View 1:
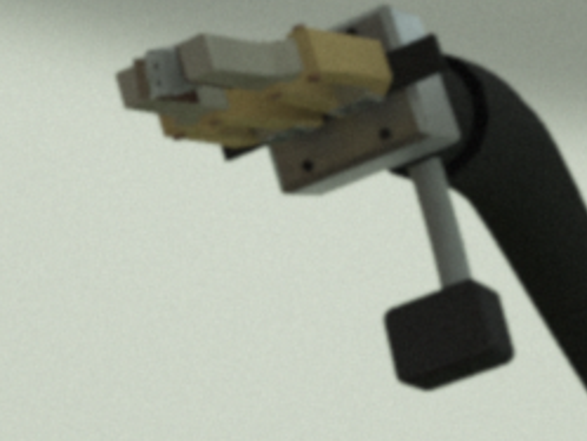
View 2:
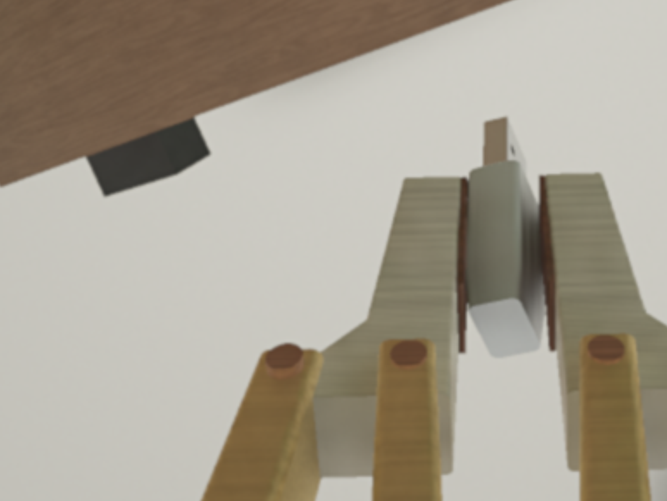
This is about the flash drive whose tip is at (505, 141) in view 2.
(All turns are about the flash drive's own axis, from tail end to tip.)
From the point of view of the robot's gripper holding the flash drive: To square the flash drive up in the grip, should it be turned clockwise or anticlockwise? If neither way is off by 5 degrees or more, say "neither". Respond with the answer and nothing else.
Clockwise
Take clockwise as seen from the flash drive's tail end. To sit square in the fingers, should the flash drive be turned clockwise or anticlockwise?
Clockwise
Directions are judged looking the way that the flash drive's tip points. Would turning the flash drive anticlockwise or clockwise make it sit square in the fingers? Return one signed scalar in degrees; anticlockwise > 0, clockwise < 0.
-17
